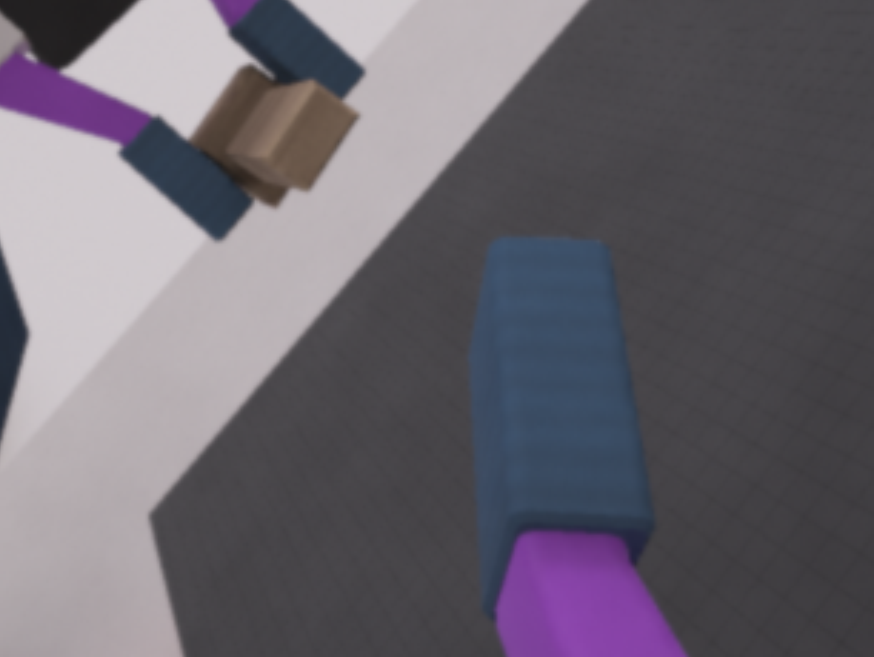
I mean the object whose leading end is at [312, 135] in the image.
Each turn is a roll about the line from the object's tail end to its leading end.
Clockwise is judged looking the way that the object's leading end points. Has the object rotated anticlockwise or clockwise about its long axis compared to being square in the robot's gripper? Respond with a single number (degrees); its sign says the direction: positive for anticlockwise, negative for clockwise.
-6.5

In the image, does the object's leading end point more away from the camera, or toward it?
toward

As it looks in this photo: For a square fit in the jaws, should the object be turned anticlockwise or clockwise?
clockwise
